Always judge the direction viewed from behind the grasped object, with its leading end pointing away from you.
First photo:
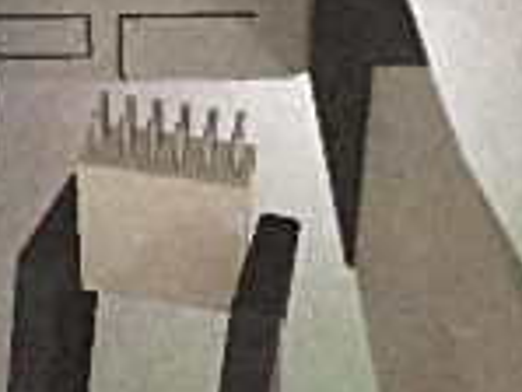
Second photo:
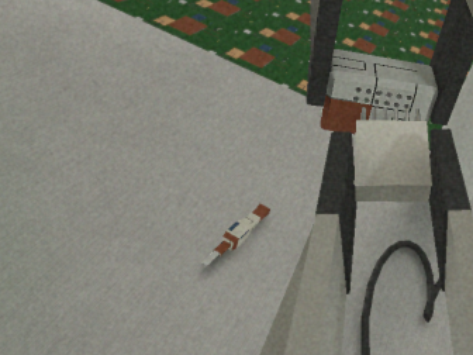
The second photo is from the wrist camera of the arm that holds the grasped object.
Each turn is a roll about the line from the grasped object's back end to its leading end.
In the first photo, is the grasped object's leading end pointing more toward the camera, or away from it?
Toward

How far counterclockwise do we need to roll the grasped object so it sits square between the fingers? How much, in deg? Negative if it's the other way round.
+4
